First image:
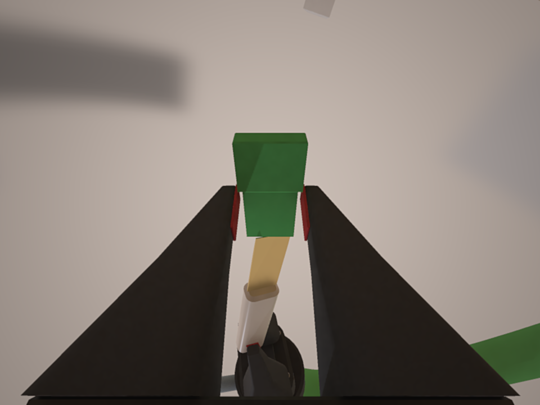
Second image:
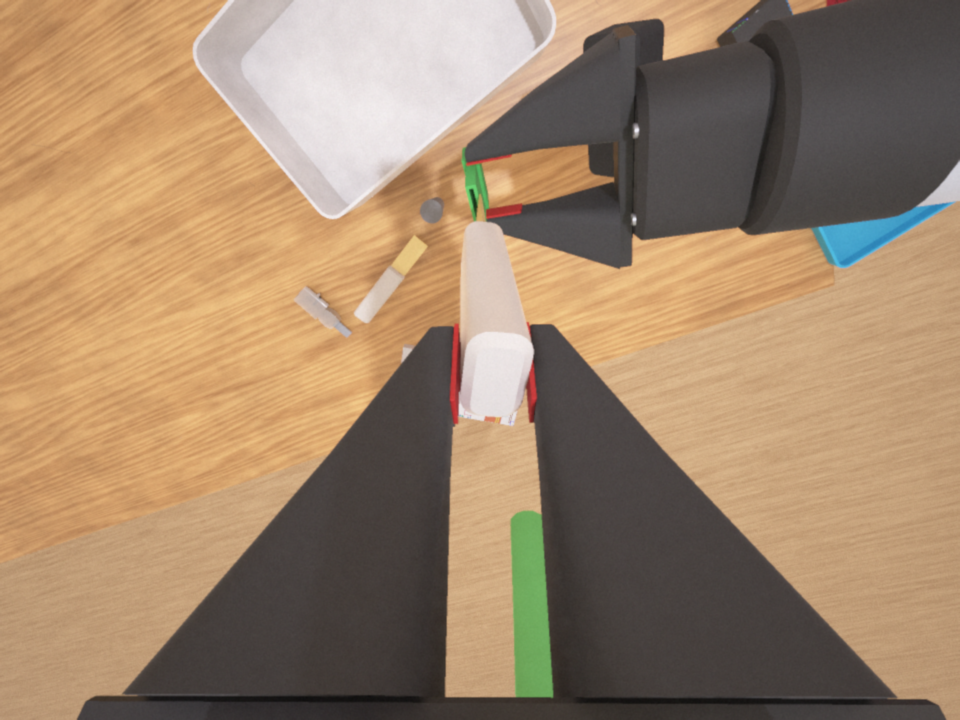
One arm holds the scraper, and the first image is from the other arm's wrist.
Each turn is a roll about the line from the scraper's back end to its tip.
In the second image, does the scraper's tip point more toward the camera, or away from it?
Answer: away
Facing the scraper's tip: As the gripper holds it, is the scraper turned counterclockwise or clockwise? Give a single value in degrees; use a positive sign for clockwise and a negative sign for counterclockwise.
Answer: -9
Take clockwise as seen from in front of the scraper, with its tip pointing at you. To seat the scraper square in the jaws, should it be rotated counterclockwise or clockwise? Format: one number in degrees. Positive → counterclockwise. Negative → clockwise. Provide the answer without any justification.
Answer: -9
